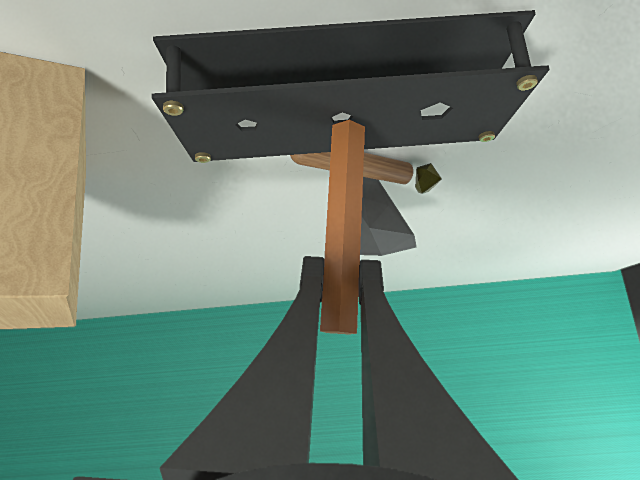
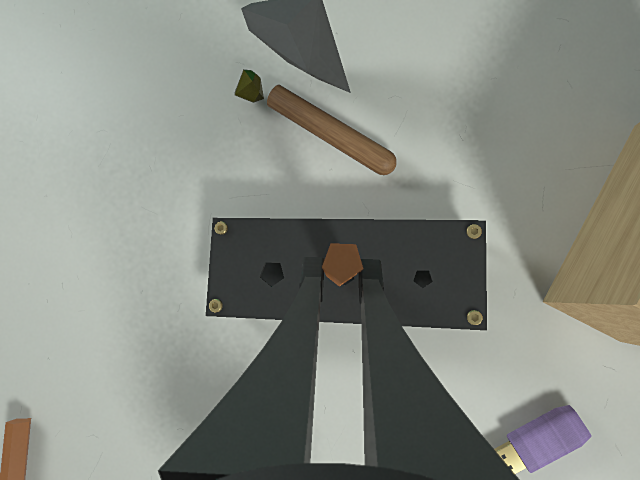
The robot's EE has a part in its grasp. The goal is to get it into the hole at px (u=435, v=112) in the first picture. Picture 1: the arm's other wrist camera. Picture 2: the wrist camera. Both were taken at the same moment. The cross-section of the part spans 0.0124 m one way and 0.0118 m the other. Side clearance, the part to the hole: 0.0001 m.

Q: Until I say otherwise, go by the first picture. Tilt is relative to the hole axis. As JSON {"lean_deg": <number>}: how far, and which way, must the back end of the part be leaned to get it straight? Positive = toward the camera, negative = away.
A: {"lean_deg": -2}
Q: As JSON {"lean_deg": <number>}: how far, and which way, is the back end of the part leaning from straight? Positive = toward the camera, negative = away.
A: {"lean_deg": 2}
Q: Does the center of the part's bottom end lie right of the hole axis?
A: no
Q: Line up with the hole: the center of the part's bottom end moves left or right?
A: right
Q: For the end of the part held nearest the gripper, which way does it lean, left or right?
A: left
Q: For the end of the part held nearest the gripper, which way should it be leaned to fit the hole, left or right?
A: right
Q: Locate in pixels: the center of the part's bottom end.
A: x=348, y=128
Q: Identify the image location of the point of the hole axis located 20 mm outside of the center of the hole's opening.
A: x=443, y=159
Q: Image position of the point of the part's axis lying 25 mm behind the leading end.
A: x=345, y=188
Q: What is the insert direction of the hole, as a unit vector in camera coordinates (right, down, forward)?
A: [-0.08, -0.96, 0.27]
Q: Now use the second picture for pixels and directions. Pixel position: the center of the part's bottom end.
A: x=339, y=272
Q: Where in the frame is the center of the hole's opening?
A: x=272, y=273
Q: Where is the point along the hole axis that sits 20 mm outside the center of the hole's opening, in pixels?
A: x=259, y=271
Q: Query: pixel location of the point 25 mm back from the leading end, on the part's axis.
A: x=340, y=269
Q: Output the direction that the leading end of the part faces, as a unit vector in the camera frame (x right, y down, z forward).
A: [0.03, 0.13, 0.99]
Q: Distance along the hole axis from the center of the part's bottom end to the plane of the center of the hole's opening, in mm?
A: 3.6 mm
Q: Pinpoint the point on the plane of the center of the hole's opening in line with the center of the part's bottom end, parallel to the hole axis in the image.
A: x=340, y=272
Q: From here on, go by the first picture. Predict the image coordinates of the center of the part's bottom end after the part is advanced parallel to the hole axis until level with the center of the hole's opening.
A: x=347, y=120
